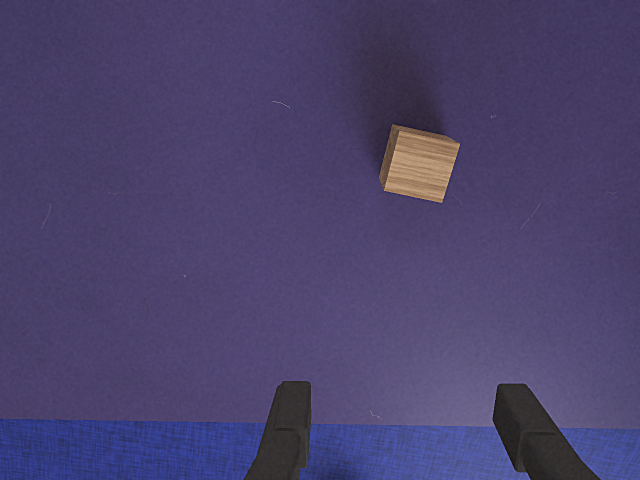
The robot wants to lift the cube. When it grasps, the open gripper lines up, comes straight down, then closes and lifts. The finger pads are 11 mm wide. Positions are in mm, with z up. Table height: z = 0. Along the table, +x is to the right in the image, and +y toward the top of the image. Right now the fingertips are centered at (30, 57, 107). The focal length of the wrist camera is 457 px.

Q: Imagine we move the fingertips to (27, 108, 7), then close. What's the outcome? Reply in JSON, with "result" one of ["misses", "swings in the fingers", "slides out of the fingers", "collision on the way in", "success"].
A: {"result": "collision on the way in"}

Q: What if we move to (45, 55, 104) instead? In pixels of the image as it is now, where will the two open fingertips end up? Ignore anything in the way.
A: (362, 400) and (543, 403)

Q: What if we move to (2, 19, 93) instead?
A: (237, 459) and (389, 462)

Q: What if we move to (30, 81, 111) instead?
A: (309, 339) and (510, 341)

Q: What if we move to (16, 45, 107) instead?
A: (269, 430) and (446, 433)
